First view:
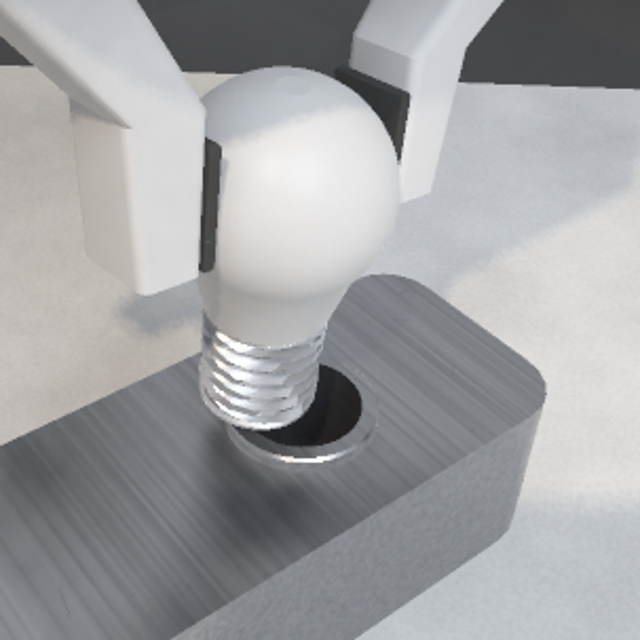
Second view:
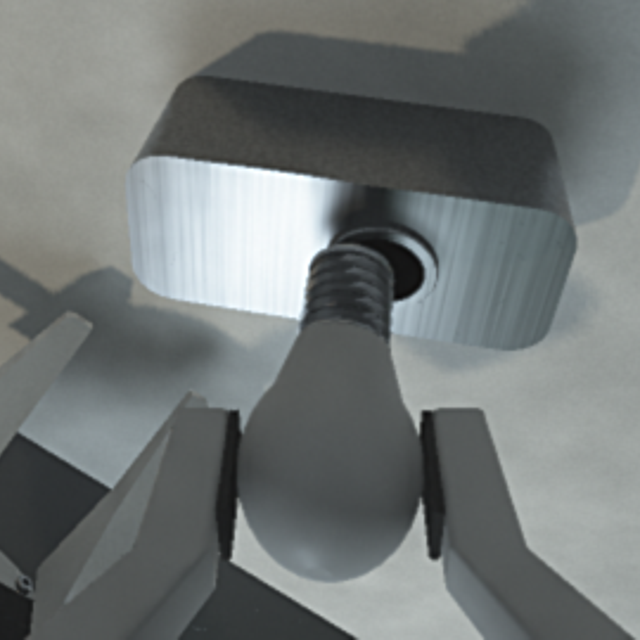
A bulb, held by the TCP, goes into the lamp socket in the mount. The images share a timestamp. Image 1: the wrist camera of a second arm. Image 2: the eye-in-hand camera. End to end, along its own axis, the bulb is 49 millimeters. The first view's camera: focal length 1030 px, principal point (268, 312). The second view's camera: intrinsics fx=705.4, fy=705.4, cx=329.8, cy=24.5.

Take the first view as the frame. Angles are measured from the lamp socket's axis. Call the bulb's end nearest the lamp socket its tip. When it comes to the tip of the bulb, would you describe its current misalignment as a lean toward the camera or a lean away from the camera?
Away
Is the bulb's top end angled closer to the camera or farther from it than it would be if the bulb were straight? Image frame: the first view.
It's angled closer to the camera.
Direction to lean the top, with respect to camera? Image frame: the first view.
Away from the camera.
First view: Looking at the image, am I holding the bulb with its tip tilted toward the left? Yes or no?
Yes
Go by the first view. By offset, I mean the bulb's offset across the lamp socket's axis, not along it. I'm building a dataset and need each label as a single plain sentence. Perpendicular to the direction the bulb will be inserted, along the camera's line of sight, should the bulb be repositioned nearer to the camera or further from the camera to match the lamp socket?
It should be repositioned further from the camera.
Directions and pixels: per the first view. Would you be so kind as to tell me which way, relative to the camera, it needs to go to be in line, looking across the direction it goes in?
Away from the camera
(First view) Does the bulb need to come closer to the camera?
No.
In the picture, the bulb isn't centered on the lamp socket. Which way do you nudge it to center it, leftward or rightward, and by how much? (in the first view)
Rightward, 6.5 mm
